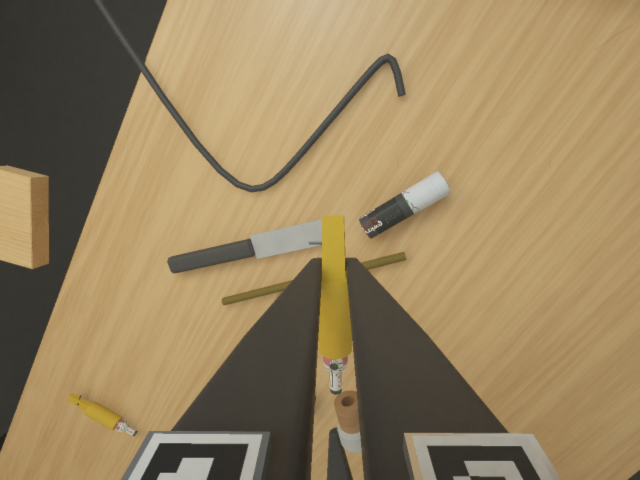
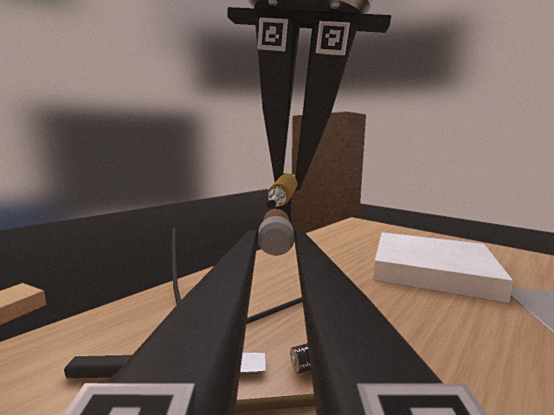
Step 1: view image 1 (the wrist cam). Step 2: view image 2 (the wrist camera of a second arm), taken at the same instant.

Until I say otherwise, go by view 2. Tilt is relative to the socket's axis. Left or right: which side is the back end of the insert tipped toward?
Right

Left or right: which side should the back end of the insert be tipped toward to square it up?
Left

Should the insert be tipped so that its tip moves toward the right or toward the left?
Its tip should move toward the right.

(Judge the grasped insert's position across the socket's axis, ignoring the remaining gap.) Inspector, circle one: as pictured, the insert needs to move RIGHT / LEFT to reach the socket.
Right

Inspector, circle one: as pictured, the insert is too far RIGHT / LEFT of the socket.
Left

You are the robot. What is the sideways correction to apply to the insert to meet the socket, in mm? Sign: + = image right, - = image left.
+2.8 mm

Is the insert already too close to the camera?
Yes
